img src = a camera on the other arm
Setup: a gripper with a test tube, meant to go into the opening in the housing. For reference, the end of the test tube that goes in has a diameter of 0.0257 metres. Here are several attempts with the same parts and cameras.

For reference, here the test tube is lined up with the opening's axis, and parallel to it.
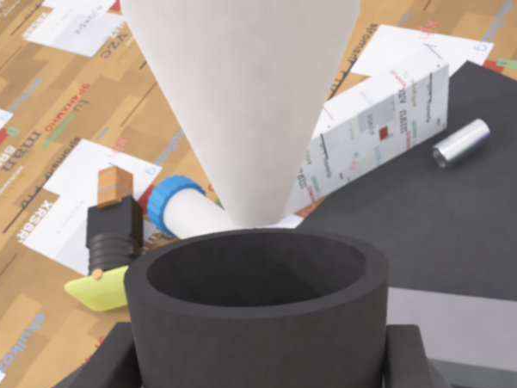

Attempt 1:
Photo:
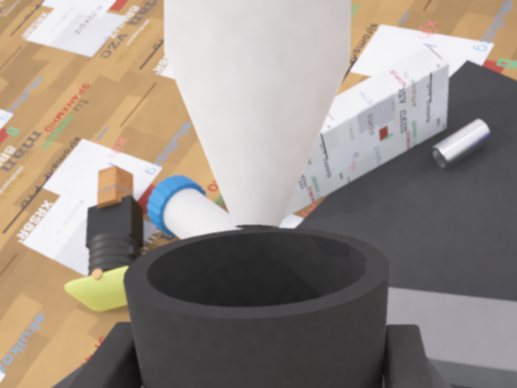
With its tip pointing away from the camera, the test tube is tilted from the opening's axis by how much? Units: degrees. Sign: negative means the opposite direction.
-21
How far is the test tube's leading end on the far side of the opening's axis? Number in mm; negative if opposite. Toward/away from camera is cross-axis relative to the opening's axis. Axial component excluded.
6.1
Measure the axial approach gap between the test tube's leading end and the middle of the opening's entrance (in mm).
3.3

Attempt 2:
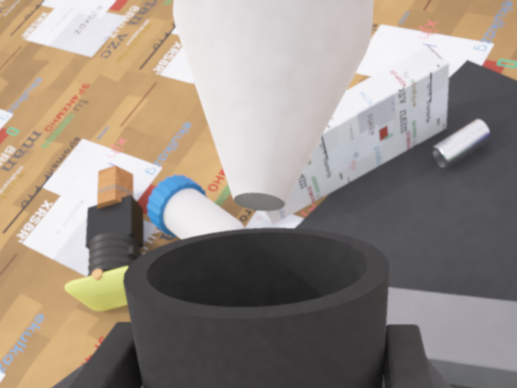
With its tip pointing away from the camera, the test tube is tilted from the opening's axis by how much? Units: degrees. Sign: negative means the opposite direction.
-33
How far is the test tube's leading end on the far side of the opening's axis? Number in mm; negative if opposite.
-1.7
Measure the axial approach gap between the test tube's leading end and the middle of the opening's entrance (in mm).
8.5
